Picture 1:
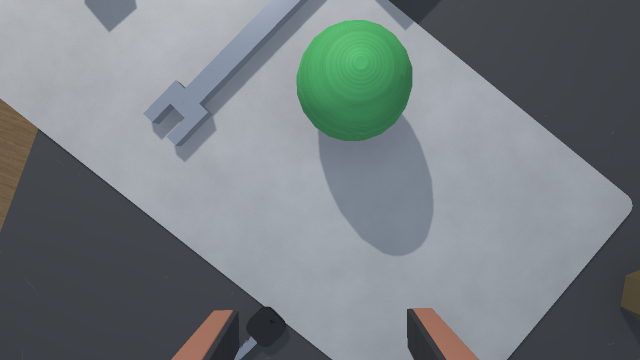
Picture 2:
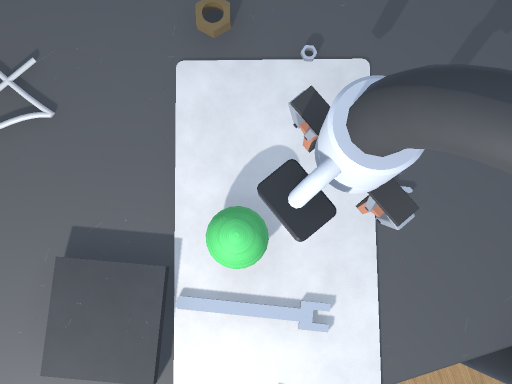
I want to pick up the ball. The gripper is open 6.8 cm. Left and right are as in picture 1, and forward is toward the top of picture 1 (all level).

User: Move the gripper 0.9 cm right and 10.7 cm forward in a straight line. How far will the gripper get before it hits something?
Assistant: All the way
